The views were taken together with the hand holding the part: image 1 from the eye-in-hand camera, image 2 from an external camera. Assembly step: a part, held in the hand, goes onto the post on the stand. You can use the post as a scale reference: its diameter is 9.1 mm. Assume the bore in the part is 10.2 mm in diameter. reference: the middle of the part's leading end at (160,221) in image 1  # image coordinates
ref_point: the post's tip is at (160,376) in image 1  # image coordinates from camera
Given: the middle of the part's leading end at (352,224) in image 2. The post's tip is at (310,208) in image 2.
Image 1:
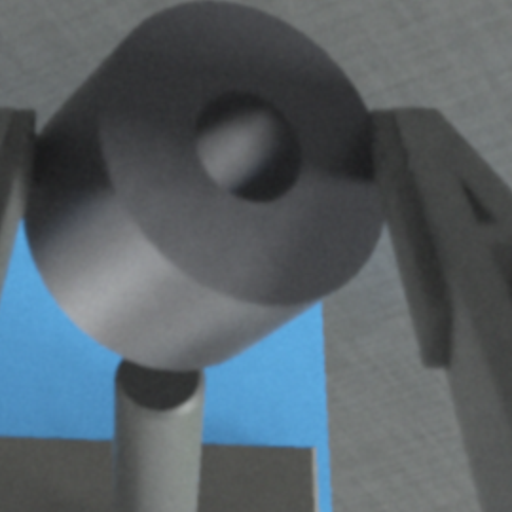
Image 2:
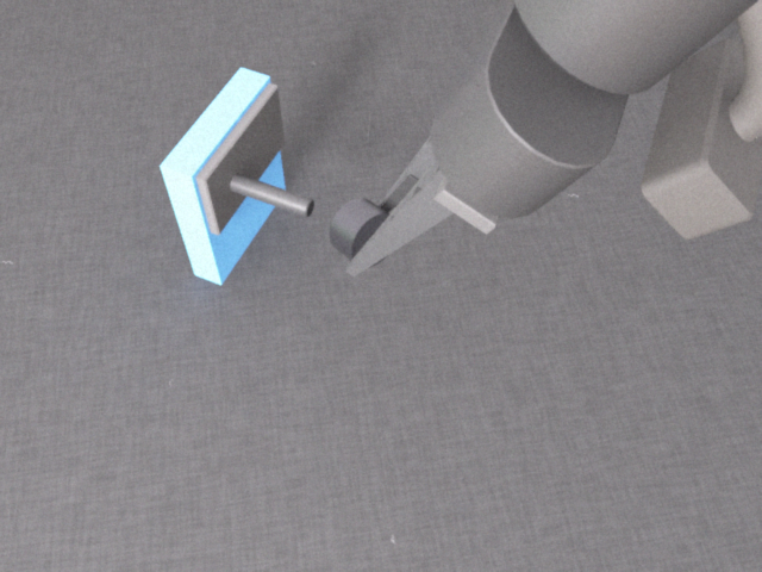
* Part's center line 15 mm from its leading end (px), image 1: (237,155)
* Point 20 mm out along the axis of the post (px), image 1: (165,247)
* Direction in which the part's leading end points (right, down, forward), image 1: [-0.46, 0.52, 0.72]
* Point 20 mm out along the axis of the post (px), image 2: (348,222)
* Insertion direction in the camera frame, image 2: [-0.91, -0.34, 0.23]
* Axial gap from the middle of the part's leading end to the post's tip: 21.6 mm
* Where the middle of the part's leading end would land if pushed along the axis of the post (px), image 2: (311,210)
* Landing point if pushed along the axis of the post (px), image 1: (154,360)
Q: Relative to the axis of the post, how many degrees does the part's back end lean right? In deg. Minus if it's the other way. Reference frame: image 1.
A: 25
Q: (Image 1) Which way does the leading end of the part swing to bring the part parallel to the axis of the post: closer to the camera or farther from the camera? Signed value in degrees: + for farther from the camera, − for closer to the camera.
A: -14
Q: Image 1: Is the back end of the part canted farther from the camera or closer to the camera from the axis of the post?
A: Closer
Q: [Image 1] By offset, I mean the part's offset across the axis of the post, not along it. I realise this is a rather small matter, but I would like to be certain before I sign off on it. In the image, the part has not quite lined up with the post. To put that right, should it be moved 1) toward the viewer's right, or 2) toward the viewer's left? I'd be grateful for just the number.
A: 1
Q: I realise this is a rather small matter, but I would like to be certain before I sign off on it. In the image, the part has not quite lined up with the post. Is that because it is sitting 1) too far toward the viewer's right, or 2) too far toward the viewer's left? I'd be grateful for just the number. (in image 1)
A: 2
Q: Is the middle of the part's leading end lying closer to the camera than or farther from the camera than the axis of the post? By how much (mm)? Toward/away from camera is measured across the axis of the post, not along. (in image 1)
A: Farther, 1.7 mm
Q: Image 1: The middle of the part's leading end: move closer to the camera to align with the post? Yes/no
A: Yes
